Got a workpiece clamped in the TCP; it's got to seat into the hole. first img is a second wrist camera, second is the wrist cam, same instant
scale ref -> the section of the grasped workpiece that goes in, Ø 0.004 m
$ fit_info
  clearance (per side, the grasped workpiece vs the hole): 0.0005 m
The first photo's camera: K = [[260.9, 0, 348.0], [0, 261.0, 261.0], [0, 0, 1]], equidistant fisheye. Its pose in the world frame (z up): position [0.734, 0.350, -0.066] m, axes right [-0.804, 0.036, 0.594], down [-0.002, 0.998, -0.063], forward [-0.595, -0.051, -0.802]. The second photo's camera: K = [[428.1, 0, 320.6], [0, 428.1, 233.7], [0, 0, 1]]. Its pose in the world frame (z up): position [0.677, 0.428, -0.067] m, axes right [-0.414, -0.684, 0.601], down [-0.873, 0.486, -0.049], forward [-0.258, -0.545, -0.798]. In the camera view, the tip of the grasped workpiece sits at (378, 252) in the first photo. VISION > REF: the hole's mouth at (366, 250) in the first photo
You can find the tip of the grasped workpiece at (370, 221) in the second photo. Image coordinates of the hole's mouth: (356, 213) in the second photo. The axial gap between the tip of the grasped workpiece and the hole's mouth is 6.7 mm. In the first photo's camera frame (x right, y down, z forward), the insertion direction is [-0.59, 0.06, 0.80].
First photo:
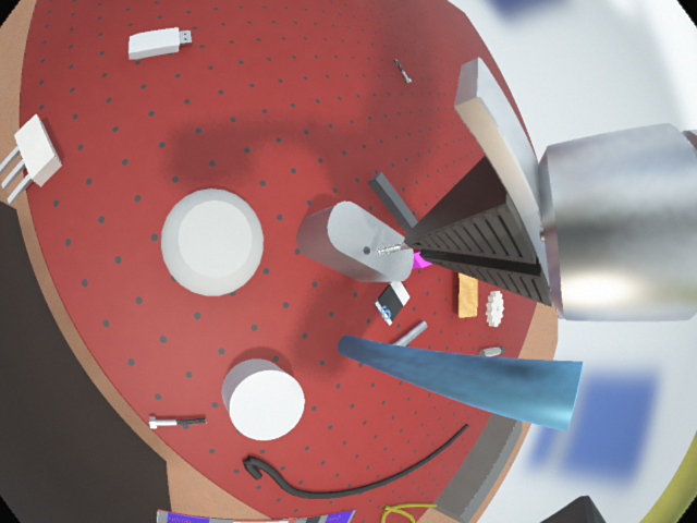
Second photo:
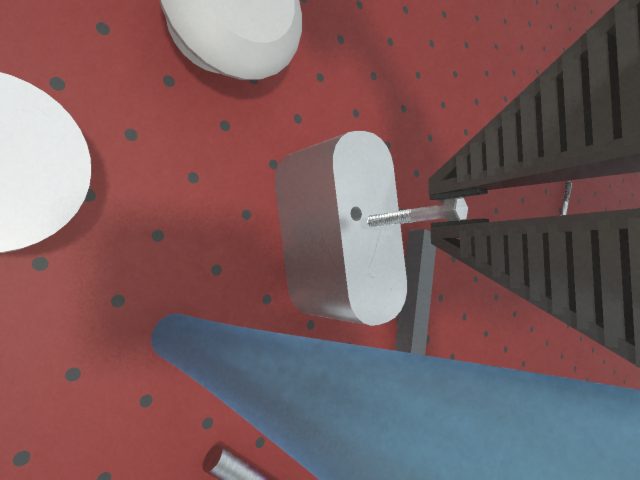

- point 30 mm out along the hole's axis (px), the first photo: (408, 244)
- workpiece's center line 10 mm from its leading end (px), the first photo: (392, 249)
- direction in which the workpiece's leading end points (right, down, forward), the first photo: [-0.60, 0.13, 0.79]
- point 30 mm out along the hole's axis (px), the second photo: (426, 204)
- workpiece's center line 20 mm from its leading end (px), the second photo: (421, 214)
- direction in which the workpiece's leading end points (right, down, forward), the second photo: [-0.65, 0.08, 0.76]
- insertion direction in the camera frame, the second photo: [-0.60, 0.05, 0.80]
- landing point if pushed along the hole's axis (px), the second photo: (356, 222)
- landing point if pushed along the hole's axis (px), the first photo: (370, 253)
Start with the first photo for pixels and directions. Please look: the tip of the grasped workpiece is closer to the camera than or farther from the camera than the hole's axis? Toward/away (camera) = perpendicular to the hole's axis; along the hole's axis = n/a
farther
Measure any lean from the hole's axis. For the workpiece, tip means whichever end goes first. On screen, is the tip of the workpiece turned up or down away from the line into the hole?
down
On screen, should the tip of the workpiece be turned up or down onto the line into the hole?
up
